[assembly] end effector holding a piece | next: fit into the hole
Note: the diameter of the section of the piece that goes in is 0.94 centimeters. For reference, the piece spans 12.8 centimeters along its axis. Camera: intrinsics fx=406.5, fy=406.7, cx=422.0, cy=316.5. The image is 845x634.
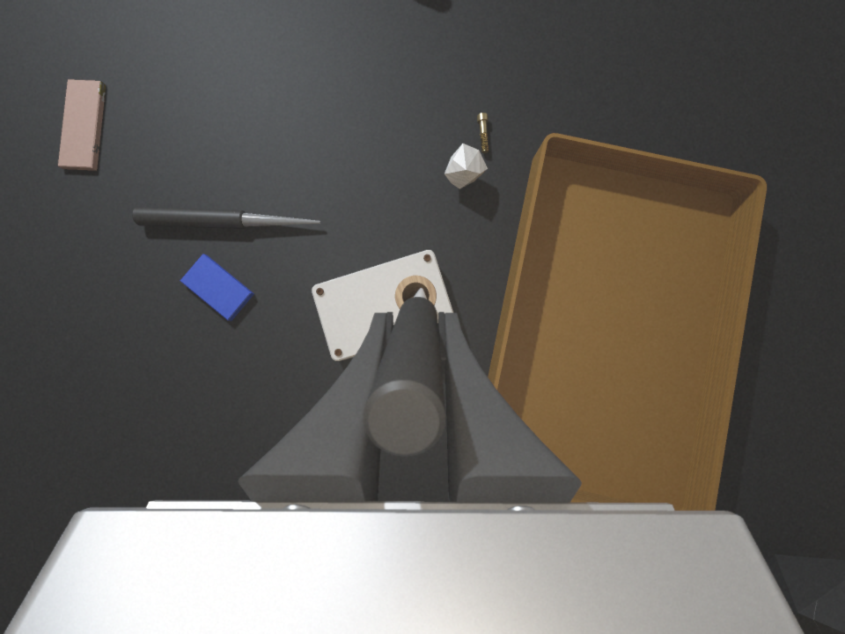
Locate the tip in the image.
(421, 290)
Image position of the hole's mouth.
(415, 295)
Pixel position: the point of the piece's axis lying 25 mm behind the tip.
(420, 299)
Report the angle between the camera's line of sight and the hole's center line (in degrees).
7
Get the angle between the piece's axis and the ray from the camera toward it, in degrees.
9
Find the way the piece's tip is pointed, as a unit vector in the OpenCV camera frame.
[0.02, -0.22, 0.98]
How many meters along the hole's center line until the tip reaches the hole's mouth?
Hard to tell from nearly end-on: roughly 0.000 to 0.015 m. A side view would help.
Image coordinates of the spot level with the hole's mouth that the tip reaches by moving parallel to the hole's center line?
(421, 293)
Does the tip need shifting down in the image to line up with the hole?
Yes
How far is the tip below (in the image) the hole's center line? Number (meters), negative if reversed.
-0.001
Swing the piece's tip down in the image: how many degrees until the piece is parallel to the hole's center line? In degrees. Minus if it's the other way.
17
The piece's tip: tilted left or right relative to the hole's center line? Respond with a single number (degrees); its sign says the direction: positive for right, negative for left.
1
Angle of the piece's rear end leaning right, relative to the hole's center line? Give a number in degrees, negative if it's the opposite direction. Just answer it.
-1
